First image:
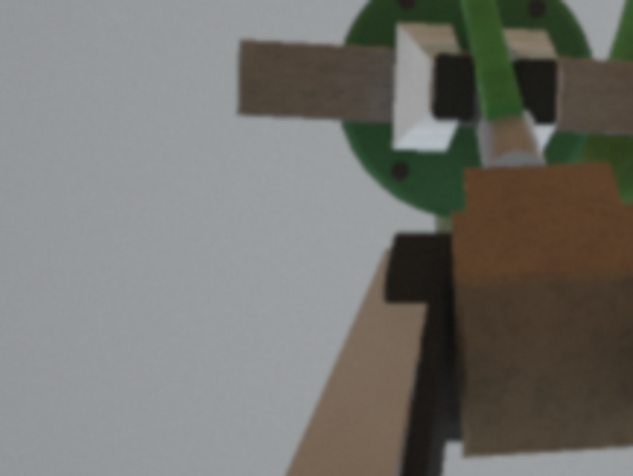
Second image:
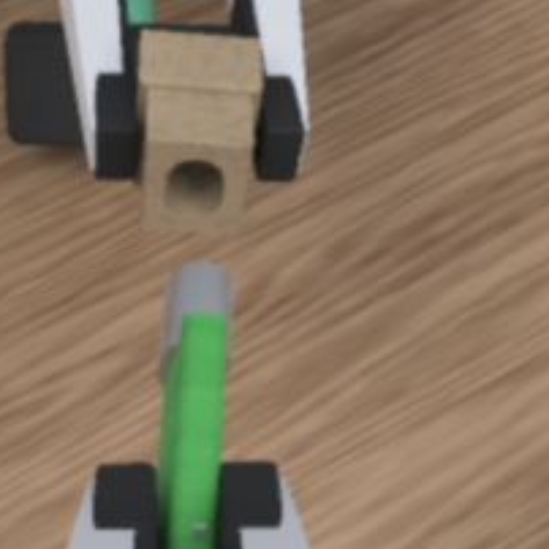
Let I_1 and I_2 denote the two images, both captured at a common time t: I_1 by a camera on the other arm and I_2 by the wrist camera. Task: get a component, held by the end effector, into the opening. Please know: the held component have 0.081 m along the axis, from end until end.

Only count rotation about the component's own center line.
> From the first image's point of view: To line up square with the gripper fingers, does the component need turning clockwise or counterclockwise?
Clockwise
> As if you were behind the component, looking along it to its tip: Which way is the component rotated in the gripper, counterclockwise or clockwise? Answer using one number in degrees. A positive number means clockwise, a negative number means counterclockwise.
12
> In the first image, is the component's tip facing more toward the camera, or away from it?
Toward
